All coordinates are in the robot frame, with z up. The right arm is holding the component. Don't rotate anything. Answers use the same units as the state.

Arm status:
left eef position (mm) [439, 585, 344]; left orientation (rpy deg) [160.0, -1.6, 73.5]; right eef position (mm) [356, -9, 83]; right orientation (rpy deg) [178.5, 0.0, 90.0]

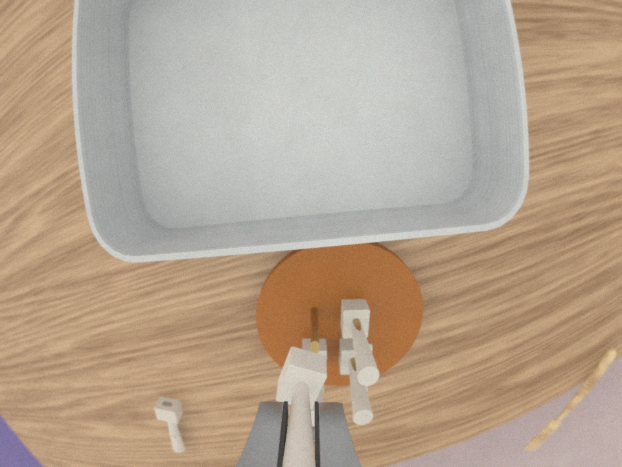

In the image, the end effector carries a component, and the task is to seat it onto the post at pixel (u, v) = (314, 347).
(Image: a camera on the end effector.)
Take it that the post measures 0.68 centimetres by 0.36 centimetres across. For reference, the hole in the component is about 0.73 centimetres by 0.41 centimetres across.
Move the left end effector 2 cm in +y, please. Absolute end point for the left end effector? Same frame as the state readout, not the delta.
[439, 605, 344]
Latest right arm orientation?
[178.5, 0.0, 90.0]
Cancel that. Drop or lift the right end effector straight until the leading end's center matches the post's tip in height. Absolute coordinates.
[356, -9, 60]
